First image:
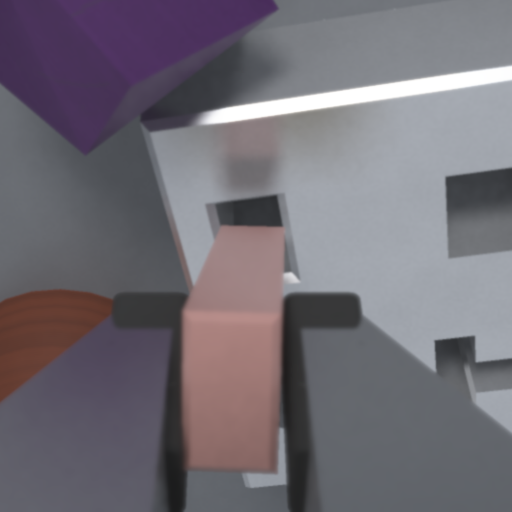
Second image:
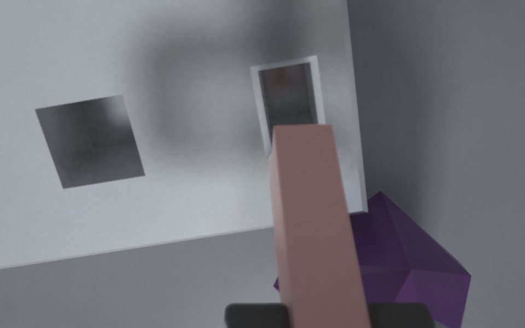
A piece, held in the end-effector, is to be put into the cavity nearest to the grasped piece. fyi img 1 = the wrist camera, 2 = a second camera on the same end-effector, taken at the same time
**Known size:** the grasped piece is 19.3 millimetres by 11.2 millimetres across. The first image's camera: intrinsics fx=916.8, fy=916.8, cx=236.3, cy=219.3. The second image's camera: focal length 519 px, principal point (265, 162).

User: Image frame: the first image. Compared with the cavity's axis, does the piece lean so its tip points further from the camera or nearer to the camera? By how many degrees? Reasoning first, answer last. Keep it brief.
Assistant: If it were straight, the piece would be seen about 43° from end-on
It's seen about 13° from end-on
Its tail end leans 43 - 13 = 30° nearer to the camera, so its tip points further from the camera
=> 30° further
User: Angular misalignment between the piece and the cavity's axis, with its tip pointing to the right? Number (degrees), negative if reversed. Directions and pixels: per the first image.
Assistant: 3
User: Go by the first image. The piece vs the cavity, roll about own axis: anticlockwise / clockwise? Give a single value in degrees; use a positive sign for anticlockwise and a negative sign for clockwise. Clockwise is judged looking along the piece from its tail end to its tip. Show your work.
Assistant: Across its tip, its midline runs from (226, 278) to (278, 279)
Matched to the cavity, that would run from (226, 282) to (277, 275)
So it's rolled about 10° clockwise
=> -10
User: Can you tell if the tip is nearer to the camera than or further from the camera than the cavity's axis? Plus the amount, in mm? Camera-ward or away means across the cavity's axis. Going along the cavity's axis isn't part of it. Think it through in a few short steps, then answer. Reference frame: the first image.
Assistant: The first image: tip at (252, 278), cavity at (254, 244)
The second image: tip at (297, 152), cavity at (290, 110)
Let g be the gap along the axis, d the offset away from the first image's camera, and s the offset to the right in the first image
s ≈ -0.6 mm
In the first image it looks 6.1 mm out along the axis: 0.66 g + 0.75 d = 6.1
In the second image it looks 8.7 mm out along the axis: 0.3 g - 0.93 d - 0.19 s = 8.7
Solving: g = 14.4 mm, d = -4.6 mm
=> 4.6 mm nearer
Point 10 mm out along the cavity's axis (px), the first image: (255, 279)
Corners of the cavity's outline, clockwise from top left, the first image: (214, 209), (277, 200), (291, 277), (233, 285)
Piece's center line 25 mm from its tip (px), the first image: (245, 315)
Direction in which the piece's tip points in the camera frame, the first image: [0.06, -0.16, 0.99]
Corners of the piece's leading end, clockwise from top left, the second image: (277, 125), (325, 123), (315, 175), (273, 176)
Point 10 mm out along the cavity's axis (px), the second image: (293, 124)
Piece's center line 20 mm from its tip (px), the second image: (309, 237)
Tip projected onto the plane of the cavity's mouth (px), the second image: (293, 129)
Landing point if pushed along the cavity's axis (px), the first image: (251, 226)
